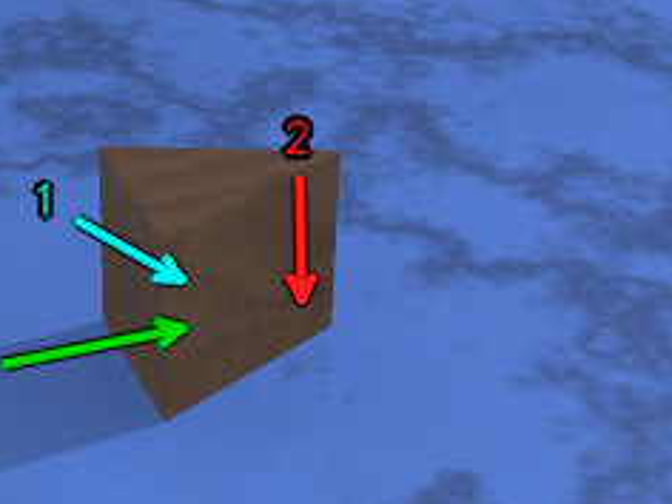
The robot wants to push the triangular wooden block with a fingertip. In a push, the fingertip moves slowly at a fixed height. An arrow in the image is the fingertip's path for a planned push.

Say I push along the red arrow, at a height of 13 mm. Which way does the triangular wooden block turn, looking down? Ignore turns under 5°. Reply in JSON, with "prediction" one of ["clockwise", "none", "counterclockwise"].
{"prediction": "clockwise"}
